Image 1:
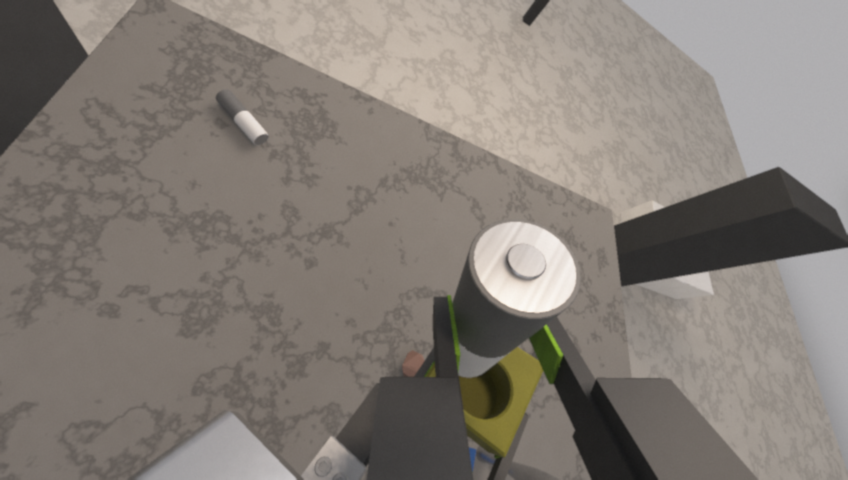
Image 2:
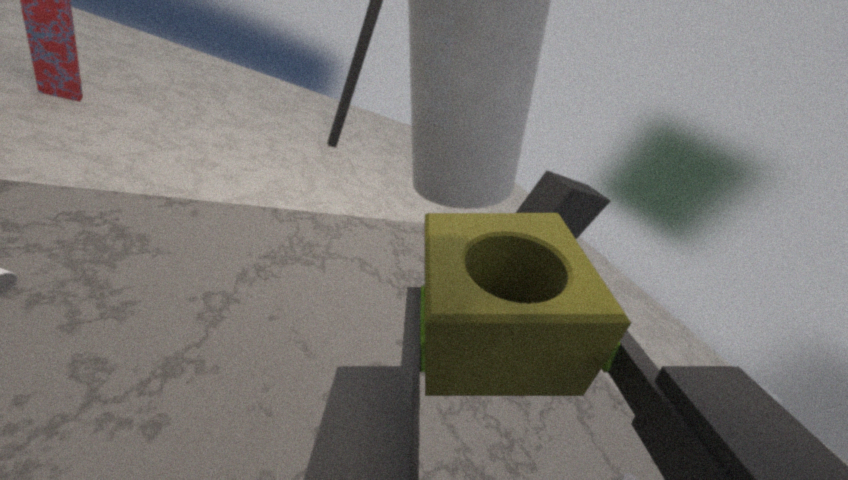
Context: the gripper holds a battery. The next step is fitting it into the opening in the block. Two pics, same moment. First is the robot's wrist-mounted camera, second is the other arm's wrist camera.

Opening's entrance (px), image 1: [482, 385]
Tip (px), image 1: [466, 347]
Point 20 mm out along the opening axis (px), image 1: [493, 379]
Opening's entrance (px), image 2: [515, 262]
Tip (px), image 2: [462, 184]
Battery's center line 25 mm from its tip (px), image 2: [474, 43]
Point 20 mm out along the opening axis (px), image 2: [534, 186]
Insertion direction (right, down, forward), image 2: [0.00, 0.80, 0.60]
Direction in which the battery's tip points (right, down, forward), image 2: [0.00, 0.80, 0.60]
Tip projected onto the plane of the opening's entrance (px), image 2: [456, 251]
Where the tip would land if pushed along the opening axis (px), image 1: [460, 357]

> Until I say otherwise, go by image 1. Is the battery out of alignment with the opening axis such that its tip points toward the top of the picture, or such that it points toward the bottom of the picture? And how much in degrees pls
0 deg

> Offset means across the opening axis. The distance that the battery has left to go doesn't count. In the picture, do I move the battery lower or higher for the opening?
Move it lower in the picture.

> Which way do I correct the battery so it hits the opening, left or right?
right

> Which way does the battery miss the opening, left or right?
left

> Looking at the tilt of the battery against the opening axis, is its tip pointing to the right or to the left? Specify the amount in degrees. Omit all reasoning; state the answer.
0 deg

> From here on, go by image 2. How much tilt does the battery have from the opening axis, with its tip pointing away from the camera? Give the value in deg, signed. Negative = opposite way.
0

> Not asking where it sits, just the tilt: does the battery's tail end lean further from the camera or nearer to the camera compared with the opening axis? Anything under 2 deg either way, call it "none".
none
